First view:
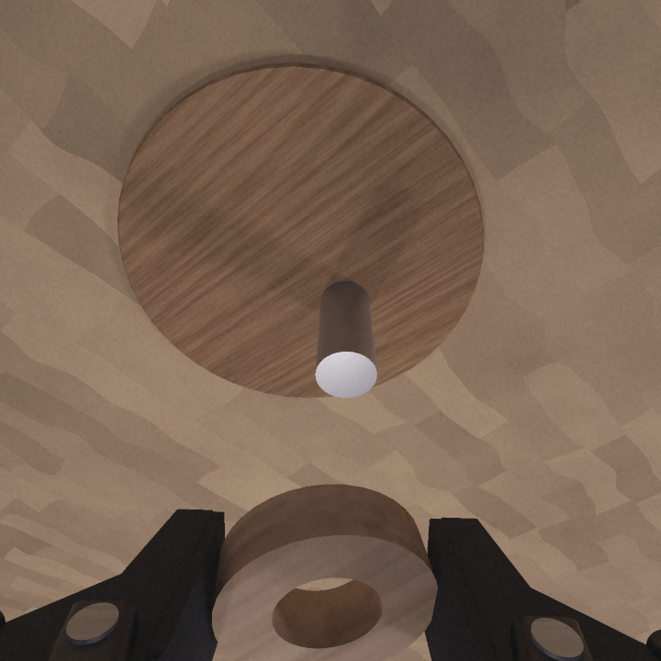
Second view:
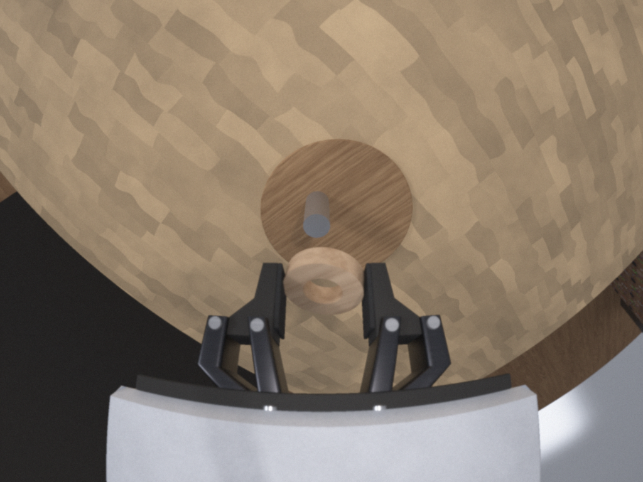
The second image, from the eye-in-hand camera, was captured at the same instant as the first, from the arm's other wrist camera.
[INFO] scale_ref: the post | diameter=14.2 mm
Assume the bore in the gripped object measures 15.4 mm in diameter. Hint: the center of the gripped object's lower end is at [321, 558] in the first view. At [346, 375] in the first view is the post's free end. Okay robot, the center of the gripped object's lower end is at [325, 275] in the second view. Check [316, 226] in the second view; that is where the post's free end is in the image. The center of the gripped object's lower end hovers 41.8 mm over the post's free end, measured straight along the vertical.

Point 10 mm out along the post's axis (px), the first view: [346, 407]
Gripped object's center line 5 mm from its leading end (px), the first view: [325, 589]
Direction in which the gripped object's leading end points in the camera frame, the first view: [-0.11, -0.43, 0.90]
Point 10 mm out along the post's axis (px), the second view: [316, 235]
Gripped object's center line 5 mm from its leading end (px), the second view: [323, 284]
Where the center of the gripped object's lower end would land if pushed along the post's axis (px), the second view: [324, 225]
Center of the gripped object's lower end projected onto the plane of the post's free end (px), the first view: [328, 376]

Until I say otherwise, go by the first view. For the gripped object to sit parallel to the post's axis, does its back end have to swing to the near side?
No

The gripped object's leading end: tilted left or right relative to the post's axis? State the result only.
Left

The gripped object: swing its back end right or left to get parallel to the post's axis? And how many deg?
Left, 8°
